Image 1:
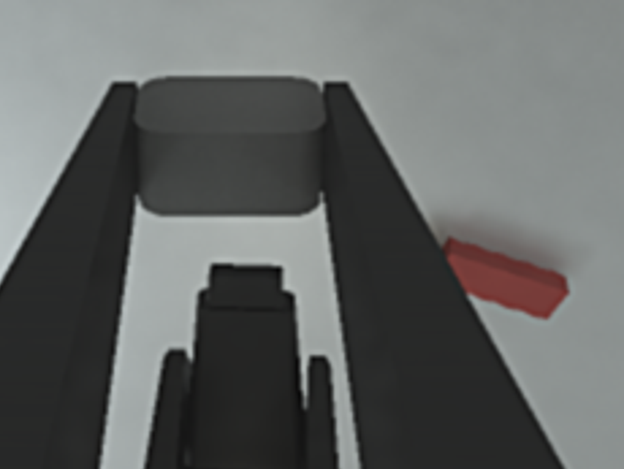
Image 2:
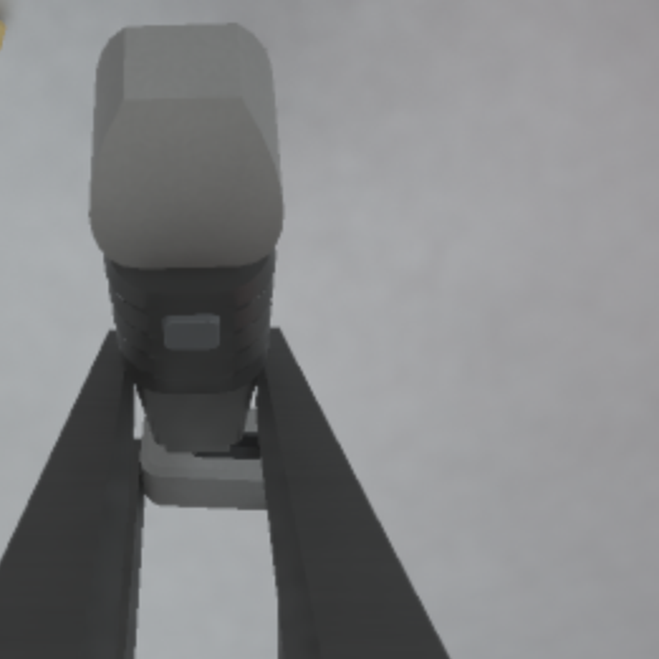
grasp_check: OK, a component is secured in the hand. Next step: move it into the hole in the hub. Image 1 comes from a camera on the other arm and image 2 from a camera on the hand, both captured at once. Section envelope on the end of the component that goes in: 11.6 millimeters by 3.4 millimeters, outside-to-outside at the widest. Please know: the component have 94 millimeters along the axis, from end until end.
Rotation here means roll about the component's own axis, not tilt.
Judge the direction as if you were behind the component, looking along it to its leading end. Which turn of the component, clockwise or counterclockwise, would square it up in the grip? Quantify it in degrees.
0 degrees
